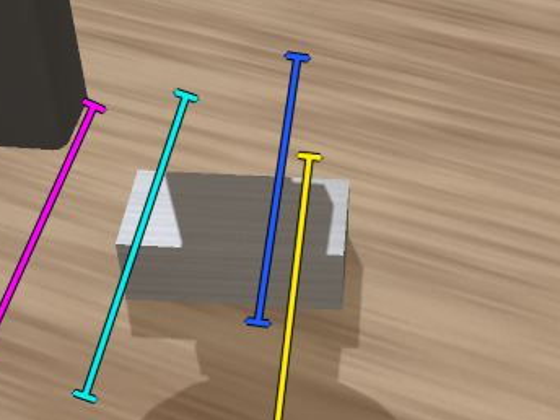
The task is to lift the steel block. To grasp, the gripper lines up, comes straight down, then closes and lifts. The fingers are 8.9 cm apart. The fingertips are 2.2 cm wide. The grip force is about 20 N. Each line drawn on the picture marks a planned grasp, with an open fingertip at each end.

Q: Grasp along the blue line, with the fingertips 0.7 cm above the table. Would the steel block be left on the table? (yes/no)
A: no
